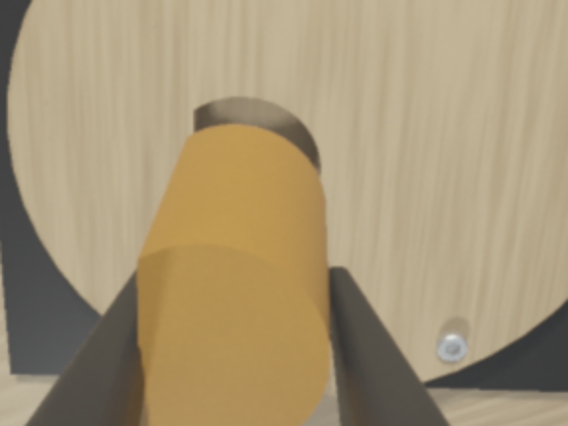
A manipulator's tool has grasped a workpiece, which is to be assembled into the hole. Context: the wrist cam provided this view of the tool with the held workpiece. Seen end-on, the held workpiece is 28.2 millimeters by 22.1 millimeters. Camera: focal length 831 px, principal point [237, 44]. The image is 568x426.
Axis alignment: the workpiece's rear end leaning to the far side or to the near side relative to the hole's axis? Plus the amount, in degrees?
Near side, 5.2°
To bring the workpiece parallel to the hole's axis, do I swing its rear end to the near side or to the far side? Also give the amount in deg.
Far side, 5.2°
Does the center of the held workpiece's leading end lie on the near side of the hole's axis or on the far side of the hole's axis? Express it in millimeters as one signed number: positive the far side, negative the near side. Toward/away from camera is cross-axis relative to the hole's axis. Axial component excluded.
-5
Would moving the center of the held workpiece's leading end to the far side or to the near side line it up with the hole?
Far side
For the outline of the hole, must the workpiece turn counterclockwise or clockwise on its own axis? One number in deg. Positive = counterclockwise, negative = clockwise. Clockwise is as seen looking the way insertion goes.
-0.8
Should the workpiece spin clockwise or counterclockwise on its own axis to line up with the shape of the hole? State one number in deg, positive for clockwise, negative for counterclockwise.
0.8
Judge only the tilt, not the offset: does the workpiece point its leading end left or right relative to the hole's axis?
Right
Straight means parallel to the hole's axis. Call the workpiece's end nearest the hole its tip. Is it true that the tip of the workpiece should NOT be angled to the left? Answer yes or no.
no
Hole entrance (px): [240, 169]
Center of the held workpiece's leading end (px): [236, 208]
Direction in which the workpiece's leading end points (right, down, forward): [0.09, -0.26, 0.96]
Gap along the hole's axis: 22 mm
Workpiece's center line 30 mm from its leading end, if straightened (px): [232, 337]
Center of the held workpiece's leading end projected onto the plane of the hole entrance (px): [238, 144]
